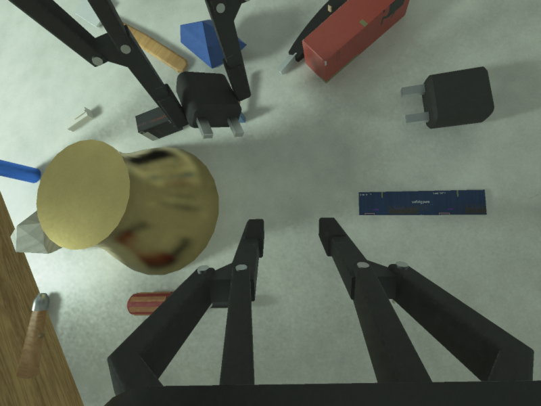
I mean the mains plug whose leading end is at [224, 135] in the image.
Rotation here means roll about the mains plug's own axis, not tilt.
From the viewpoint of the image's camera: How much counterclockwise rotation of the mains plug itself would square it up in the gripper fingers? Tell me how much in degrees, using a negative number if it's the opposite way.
30

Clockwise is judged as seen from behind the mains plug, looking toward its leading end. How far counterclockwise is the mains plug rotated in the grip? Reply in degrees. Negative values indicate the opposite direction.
30

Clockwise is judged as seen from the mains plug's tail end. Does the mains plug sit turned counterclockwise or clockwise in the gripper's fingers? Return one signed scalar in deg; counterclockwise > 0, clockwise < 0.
30

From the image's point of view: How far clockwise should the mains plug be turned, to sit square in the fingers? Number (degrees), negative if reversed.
-30
